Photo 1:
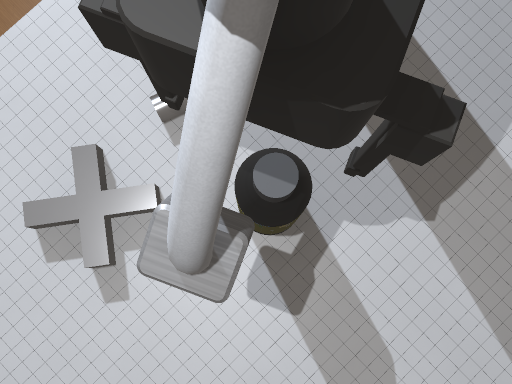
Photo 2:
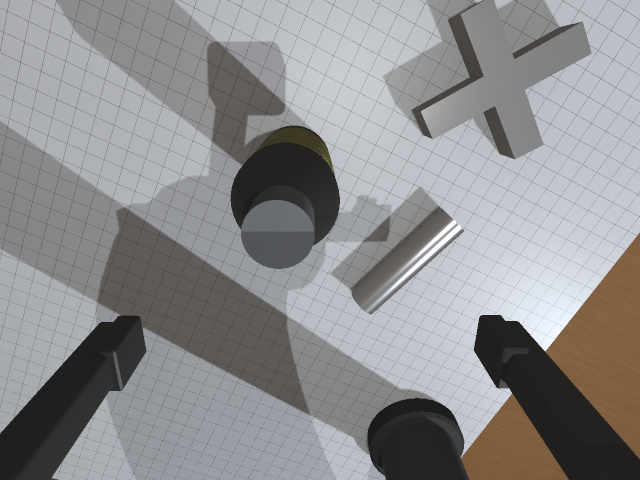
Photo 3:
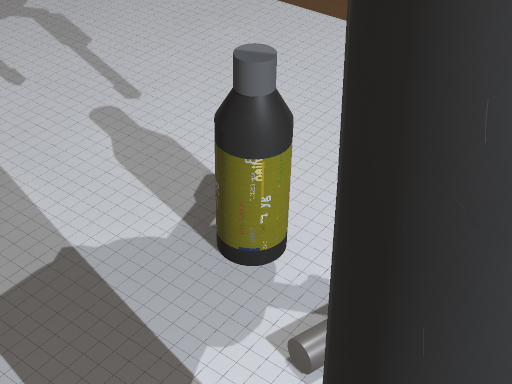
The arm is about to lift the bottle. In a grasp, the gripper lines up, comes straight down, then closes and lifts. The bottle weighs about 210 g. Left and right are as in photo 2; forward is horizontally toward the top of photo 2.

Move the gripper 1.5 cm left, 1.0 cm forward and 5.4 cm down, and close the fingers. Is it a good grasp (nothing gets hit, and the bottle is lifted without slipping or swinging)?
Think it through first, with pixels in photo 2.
Open fingertips: [156, 233] and [392, 234]
Their height above the table: 15.1 cm
Way in: clear.
The fingers overlap it by 0.7 cm from their tips.
Width at the pads: 2.7 cm
Once gripped, the pads press on it head-on.
Weight: about 210 g
Center of mass: [290, 182], 0.2 cm horizontally from the middle of where it's gripped
The pads can hold that.
Answer: Yes.

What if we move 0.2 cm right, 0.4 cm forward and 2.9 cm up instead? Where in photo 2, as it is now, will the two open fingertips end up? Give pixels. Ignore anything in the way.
[96, 398] and [539, 395]

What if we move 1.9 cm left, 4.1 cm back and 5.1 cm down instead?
[160, 348] and [377, 347]

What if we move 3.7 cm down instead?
[183, 276] and [438, 276]

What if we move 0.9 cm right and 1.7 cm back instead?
[184, 382] and [498, 381]

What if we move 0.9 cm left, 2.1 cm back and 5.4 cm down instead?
[179, 303] and [400, 303]

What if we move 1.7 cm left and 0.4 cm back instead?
[87, 346] and [417, 344]

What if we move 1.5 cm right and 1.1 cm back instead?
[200, 365] and [519, 364]
